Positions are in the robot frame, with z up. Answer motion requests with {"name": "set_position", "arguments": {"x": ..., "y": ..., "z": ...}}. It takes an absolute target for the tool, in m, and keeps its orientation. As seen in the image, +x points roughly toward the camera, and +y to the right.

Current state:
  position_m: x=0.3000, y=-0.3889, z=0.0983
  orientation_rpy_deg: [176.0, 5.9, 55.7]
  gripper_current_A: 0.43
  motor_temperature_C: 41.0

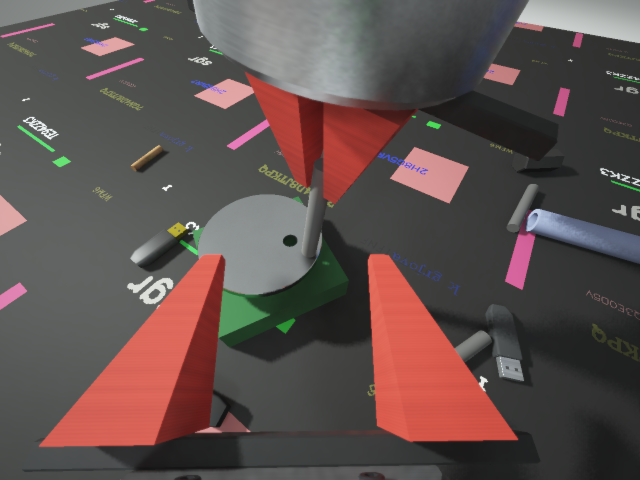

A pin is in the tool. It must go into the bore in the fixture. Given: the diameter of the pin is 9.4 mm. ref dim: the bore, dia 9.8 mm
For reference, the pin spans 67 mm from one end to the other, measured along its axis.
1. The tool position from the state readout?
x=0.3000, y=-0.3889, z=0.0983
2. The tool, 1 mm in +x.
{"name": "set_position", "arguments": {"x": 0.3010, "y": -0.3889, "z": 0.0983}}
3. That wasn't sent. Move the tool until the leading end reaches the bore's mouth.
{"name": "set_position", "arguments": {"x": 0.2912, "y": -0.4014, "z": 0.0976}}
